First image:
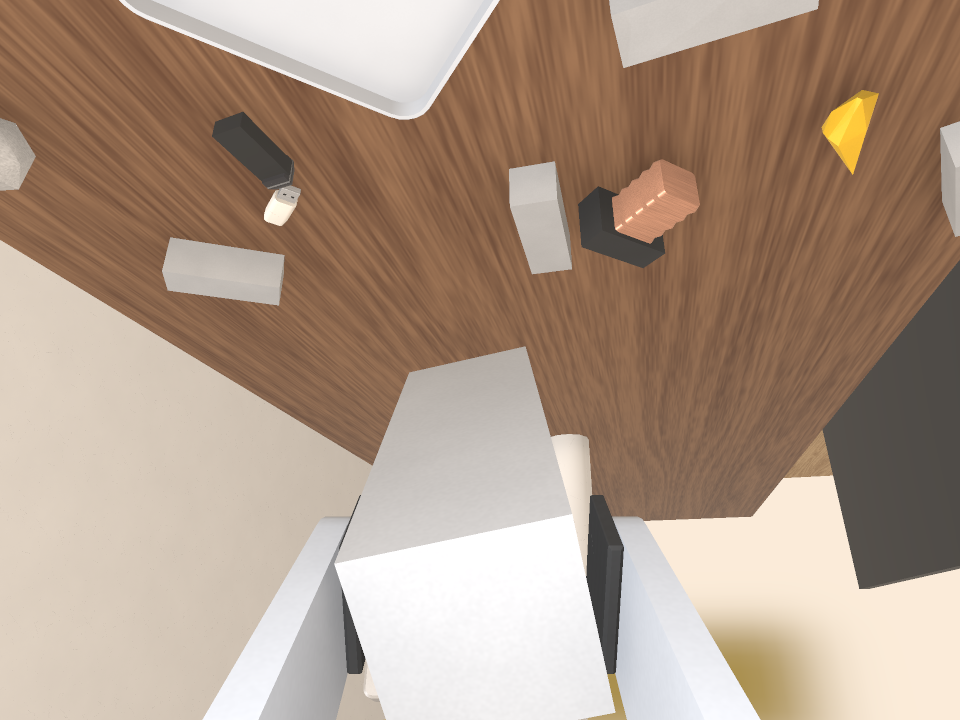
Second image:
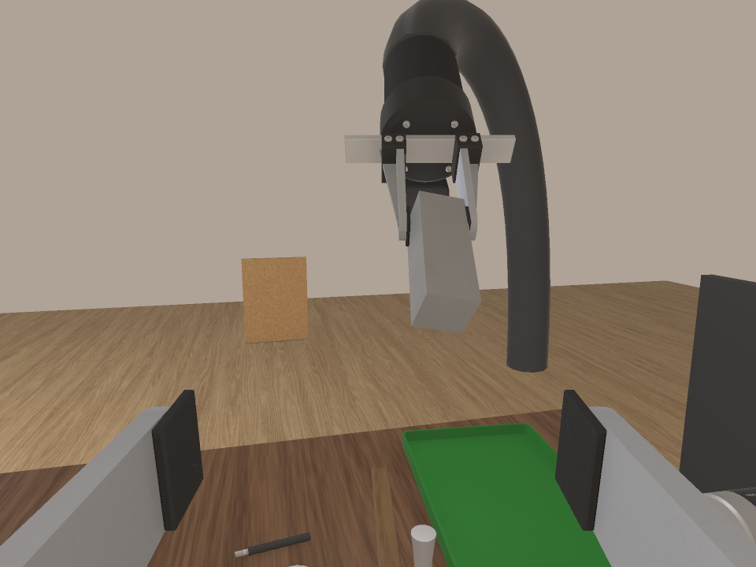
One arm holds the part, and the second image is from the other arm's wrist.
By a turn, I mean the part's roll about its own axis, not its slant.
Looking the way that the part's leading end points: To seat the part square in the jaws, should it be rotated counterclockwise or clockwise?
Clockwise
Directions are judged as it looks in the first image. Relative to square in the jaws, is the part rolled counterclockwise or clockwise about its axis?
Counterclockwise
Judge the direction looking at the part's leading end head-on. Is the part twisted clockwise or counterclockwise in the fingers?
Clockwise
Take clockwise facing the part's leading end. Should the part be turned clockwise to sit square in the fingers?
No
